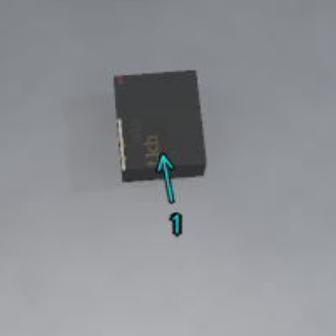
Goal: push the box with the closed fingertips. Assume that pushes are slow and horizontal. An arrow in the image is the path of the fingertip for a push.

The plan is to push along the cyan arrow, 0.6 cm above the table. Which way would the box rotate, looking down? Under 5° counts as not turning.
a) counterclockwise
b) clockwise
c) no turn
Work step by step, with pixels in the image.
The push goes from (171, 201) to (162, 156).
In the image, it goes mostly up.
The center of mass is at (159, 126).
The push's line passes through the center of mass.
Pushing up, through the center of mass, slides it with almost no turn.
Answer: c
